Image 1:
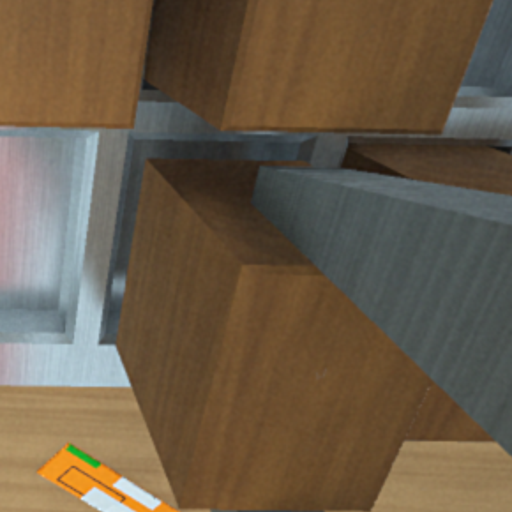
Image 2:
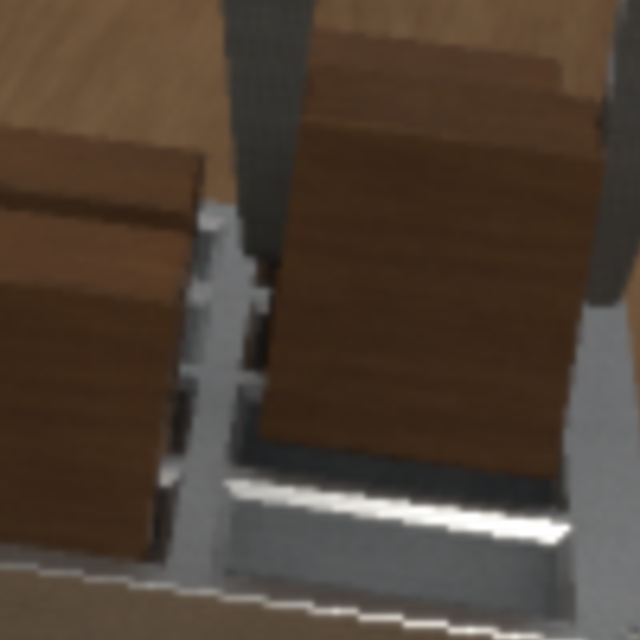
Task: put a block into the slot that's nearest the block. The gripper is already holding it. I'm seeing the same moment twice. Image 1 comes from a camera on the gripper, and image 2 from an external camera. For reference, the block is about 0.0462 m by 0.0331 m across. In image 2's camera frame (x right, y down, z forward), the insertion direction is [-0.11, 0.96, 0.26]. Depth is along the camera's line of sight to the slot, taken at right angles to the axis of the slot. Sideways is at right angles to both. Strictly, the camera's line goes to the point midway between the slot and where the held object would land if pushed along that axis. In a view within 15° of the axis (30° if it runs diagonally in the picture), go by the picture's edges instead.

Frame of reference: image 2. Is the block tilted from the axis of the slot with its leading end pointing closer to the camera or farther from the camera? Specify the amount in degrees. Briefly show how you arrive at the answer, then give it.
If it were straight, the block would be seen about 71° from end-on
It's seen about 71° from end-on
Its tail end leans 71 - 71 = 0°
Final answer: 0°
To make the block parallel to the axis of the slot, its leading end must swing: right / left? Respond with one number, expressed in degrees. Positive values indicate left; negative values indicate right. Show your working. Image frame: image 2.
Leading end at [407, 428]
50 mm back along its center line: [450, 124]
If it were straight, that would be at [450, 124]
The difference has a component of 0.3 px right
At about 6.51 px/mm, that's 0.3 / 6.51 = 0.0 mm
Its tail end leans asin(0.0 / 50) = 0° that way
Final answer: 0
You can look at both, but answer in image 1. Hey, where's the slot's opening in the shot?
[198, 249]
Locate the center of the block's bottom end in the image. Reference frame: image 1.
[201, 258]
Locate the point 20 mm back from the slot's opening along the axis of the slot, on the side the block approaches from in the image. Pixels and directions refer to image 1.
[230, 290]
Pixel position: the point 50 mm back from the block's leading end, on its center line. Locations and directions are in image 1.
[308, 395]
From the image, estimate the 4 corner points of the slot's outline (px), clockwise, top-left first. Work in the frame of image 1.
[136, 141], [305, 144], [249, 340], [106, 338]
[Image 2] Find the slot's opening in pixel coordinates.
[398, 445]
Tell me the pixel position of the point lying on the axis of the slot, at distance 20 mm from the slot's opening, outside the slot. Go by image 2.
[415, 325]
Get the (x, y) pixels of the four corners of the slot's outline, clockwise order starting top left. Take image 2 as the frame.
[249, 387], [550, 429], [555, 505], [238, 461]
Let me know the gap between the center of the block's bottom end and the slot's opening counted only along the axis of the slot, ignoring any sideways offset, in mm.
3.1 mm
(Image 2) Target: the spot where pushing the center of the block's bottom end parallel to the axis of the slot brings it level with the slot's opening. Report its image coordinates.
[404, 446]
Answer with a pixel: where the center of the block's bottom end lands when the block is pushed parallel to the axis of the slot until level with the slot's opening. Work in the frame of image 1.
[196, 253]
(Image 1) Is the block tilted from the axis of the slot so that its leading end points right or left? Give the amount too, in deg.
0°
